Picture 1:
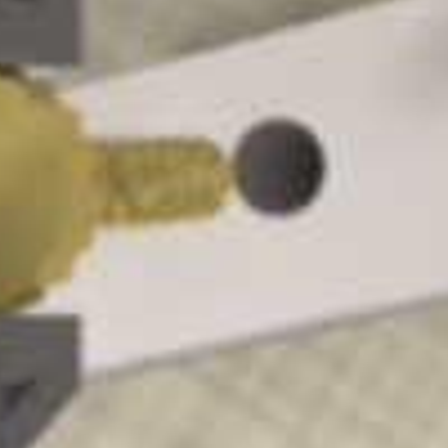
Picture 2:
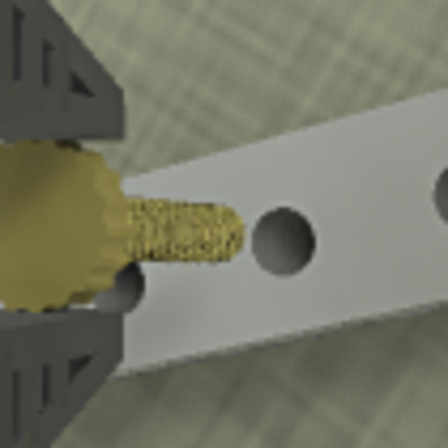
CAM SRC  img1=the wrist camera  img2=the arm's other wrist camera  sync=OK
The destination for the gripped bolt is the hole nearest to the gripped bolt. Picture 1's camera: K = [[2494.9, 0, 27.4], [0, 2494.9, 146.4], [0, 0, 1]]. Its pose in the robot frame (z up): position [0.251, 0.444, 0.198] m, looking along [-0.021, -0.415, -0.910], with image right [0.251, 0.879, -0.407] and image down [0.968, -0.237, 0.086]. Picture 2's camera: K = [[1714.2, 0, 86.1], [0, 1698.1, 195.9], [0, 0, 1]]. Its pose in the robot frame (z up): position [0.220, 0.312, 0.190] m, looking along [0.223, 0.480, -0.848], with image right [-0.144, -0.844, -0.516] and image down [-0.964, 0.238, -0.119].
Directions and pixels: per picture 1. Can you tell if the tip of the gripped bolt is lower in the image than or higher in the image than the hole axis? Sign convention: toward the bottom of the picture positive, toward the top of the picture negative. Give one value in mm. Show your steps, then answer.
Tip at [194, 179], hole at [278, 167]
Gap along the axis ≈ 16.0 mm
Pushed straight in, it lands at [275, 180]
Its miss has a component of 12.6 px toward the bottom of the picture
Scale that way ≈ 13.6 px/mm
Offset = 12.6 / 13.6 = 0.9 mm
Answer: 0.9

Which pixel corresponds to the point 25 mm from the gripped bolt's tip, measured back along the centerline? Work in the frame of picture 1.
[35, 186]

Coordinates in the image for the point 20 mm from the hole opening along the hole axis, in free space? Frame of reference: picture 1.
[175, 164]

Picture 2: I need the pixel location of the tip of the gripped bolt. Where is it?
[219, 233]

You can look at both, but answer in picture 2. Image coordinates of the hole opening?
[282, 242]

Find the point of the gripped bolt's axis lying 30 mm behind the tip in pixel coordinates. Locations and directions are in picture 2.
[65, 226]

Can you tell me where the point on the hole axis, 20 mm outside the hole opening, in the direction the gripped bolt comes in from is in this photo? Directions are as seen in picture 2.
[199, 243]

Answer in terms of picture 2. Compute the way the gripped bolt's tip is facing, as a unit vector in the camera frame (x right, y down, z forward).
[0.49, 0.04, 0.87]

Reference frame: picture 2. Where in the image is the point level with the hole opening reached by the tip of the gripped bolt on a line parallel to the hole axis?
[284, 233]

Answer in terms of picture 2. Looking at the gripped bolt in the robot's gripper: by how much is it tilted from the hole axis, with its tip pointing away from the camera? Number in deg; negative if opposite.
0
